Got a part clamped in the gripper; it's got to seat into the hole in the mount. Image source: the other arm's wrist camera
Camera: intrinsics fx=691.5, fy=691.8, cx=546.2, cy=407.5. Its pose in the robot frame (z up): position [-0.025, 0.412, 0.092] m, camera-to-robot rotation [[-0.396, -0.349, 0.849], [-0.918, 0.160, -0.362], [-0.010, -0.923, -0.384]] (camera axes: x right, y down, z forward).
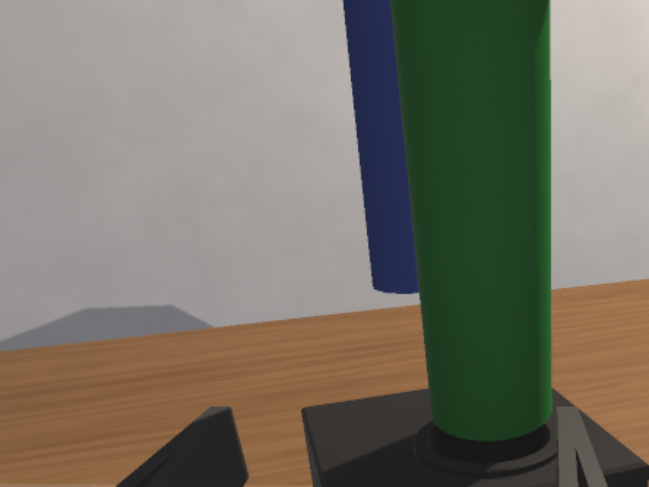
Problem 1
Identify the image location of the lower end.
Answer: [491, 409]
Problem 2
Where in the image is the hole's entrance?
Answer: [489, 435]
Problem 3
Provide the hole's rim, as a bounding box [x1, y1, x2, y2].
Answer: [427, 411, 551, 463]
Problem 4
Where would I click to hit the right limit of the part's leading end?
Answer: [551, 406]
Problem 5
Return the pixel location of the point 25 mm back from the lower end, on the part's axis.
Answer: [486, 304]
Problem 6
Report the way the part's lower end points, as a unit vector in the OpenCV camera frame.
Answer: [0.01, 0.88, 0.48]
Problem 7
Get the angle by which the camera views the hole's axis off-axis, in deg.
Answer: 65
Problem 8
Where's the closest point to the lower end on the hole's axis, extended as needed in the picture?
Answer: [488, 417]
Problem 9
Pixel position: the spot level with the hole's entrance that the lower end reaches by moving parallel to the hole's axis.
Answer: [492, 427]
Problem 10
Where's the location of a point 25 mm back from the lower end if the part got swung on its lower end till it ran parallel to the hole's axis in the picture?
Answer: [487, 300]
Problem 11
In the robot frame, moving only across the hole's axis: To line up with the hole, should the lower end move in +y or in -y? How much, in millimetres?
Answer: 2.1 mm +y
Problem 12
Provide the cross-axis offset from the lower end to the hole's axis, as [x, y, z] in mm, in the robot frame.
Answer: [-3.9, 2.1, 0.0]
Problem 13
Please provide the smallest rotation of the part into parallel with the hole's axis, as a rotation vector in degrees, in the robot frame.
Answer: [2, 6, 0]
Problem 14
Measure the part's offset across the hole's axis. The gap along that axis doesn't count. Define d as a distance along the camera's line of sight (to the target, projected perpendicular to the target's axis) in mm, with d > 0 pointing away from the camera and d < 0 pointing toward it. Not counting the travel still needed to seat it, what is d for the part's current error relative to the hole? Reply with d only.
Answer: 4.3
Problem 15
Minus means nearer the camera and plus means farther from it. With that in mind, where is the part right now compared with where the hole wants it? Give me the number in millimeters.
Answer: +4.3 mm
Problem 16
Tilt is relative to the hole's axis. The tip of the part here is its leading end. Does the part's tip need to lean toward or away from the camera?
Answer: It needs to lean toward the camera.
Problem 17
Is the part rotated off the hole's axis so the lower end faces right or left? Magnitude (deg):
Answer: 0 degrees
